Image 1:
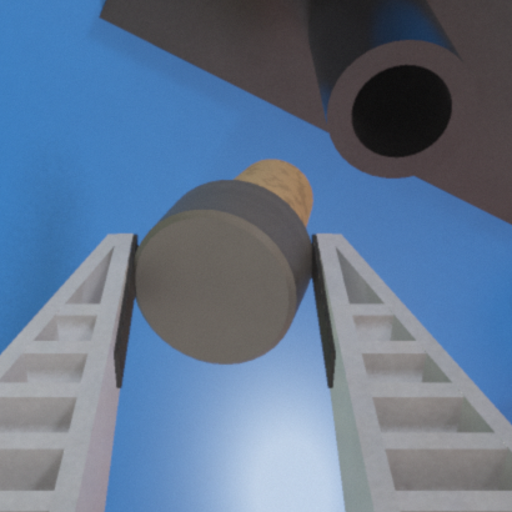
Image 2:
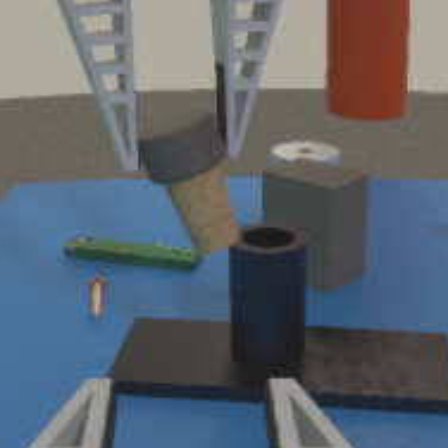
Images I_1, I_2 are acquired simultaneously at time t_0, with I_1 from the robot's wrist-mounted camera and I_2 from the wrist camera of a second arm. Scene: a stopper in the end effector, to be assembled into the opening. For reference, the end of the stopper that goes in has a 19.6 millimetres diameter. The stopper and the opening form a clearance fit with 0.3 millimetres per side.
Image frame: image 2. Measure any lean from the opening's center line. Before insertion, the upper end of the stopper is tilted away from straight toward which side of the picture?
Left

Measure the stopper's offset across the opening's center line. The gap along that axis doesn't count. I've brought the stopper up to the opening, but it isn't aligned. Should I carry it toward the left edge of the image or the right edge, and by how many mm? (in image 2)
The right edge, 18.2 mm

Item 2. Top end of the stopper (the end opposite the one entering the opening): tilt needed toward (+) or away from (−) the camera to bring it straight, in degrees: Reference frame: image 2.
3°

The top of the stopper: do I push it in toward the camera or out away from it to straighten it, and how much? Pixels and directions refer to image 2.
In toward the camera, 3 degrees

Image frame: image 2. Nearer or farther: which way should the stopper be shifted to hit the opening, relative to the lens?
Farther
